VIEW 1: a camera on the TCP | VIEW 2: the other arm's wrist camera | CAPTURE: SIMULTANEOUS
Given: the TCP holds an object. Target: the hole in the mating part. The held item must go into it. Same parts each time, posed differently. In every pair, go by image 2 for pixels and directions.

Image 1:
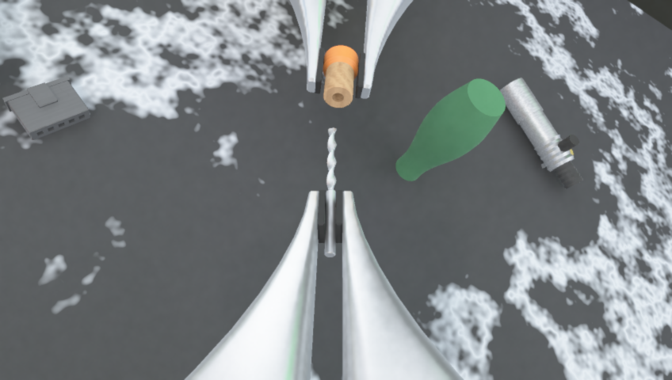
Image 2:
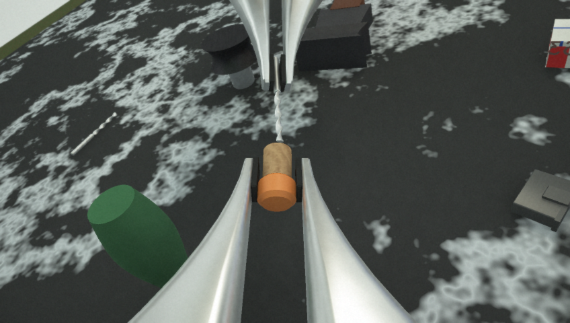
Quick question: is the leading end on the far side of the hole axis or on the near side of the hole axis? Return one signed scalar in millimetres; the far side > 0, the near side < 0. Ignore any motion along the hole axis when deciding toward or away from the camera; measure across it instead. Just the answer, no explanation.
+6.7
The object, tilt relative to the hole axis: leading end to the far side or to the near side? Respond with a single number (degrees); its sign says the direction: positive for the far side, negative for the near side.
+1
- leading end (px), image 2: [279, 141]
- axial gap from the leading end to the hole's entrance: 10.2 mm

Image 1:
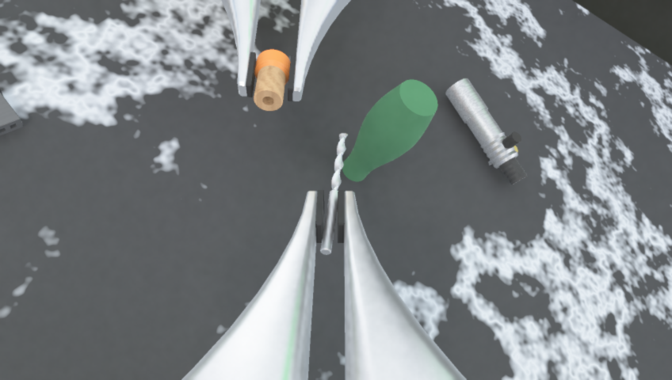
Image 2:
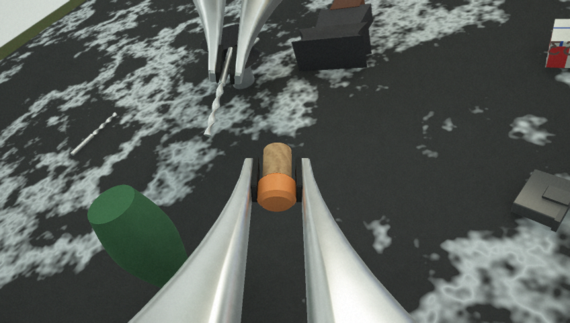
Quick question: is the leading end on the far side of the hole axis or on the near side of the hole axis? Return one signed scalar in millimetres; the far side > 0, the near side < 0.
+7.8
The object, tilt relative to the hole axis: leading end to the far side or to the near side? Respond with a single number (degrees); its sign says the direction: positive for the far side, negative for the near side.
+5
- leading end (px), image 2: [207, 135]
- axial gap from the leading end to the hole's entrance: 10.8 mm

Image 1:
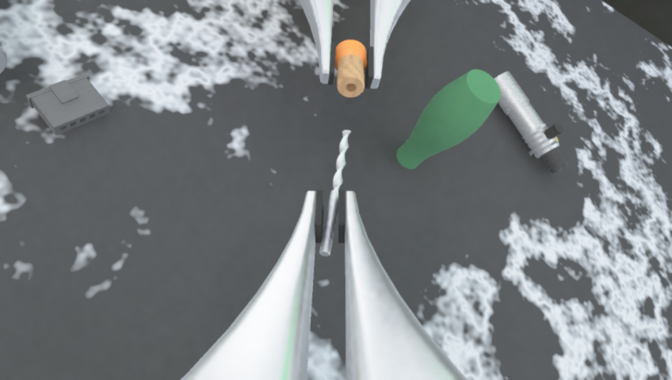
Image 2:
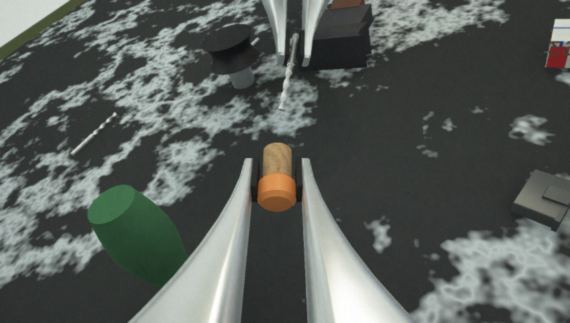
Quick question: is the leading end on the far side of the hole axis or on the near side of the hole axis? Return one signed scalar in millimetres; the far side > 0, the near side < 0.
+1.5
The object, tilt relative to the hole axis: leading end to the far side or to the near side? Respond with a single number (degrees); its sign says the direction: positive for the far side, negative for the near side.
0
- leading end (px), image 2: [281, 110]
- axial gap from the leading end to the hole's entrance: 23.4 mm
